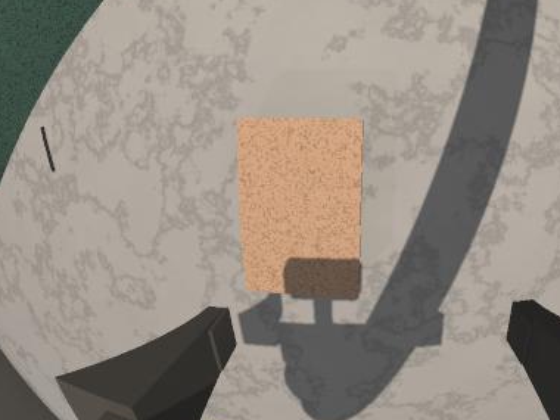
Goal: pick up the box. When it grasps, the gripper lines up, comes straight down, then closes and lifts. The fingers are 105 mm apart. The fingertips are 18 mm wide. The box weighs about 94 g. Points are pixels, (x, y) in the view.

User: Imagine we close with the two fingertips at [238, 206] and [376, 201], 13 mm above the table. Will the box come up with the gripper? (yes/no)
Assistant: yes
